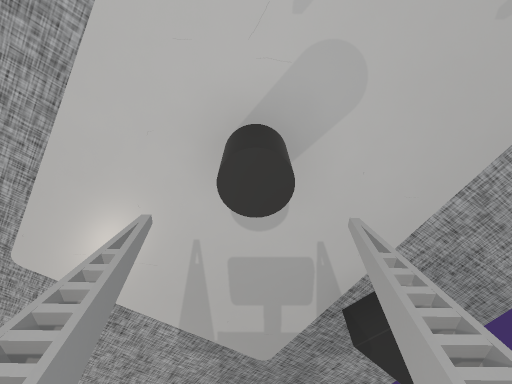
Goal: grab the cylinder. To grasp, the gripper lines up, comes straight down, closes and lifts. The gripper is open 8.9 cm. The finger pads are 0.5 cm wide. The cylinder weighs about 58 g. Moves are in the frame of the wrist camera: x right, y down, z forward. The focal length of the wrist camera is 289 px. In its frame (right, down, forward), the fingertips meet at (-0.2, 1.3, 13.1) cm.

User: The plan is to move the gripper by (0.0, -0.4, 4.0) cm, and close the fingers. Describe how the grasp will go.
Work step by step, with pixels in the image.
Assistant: Open fingertips: (176, 206) and (327, 208)
Their height above the table: 4.0 cm
Way in: clear.
The fingers overlap it by 0.5 cm from their tips.
They meet a corner or a slope.
That's too steep for friction to hold.
Answer: It slips out as the fingers close.
